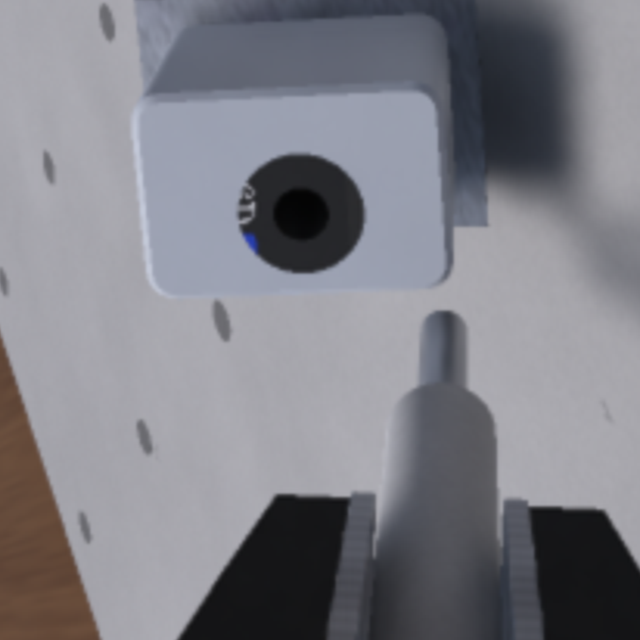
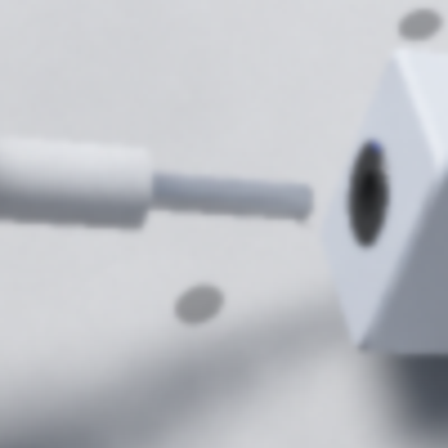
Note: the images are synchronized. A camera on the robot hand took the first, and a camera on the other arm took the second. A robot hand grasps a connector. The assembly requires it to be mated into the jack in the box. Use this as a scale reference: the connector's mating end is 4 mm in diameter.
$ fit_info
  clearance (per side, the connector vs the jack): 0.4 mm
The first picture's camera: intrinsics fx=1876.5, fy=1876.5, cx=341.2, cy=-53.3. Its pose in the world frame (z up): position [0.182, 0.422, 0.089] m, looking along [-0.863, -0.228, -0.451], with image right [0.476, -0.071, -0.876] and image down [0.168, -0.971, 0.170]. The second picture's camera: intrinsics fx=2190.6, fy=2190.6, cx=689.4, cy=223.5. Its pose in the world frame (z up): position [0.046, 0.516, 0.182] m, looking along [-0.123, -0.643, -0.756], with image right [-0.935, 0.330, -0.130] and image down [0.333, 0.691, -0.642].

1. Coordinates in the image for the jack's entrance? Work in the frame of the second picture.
[368, 194]

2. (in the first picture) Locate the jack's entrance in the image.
[301, 213]

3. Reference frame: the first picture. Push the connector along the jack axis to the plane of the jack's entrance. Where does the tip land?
[443, 327]

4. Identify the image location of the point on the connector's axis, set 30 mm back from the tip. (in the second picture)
[19, 180]

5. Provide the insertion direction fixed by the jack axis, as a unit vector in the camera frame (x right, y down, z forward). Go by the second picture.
[0.86, 0.06, 0.51]

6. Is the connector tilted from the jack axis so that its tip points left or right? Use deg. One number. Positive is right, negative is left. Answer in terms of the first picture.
0

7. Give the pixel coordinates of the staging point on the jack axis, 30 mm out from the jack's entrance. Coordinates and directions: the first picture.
[263, 375]

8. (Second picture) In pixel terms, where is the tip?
[309, 202]

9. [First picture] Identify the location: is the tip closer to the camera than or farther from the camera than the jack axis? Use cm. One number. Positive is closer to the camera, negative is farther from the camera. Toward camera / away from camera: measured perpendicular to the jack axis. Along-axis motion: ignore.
-0.86

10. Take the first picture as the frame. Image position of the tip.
[443, 328]

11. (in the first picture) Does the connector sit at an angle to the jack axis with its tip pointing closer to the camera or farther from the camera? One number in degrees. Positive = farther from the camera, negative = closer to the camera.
0

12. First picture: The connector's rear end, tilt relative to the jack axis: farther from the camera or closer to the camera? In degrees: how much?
0°

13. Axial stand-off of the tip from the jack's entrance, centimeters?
0.02 cm

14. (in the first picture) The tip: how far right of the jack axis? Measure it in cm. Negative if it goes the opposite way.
+1.32

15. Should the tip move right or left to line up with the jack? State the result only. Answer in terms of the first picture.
Left

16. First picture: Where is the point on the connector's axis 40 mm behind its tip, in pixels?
[436, 601]

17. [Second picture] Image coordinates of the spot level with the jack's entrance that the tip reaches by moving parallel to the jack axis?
[311, 202]
